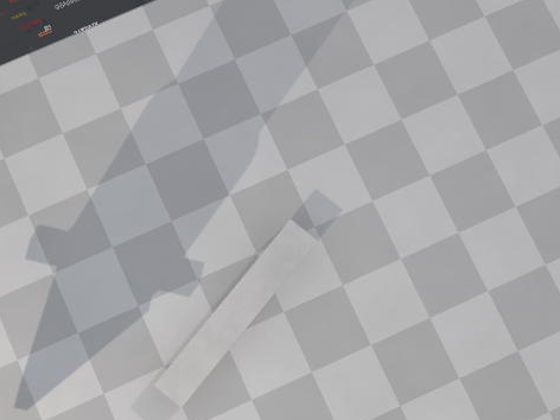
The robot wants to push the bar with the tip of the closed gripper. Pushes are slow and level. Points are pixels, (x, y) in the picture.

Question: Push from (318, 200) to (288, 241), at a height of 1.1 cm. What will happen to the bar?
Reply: It slides along with almost no turn.
